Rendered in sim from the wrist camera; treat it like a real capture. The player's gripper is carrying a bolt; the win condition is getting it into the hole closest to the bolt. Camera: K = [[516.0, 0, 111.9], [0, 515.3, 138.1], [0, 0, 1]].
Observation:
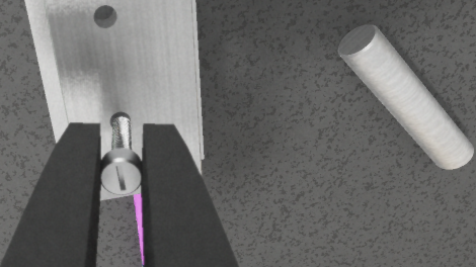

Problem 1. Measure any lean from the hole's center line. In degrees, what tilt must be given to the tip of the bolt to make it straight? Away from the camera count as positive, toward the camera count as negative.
-2°

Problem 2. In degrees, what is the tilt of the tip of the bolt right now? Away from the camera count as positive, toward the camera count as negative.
+2°

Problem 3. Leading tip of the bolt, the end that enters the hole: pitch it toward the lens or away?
Toward the lens

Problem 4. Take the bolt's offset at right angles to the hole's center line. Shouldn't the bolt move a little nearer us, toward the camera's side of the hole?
No

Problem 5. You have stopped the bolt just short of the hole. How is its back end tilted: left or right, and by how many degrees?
Left, 7°
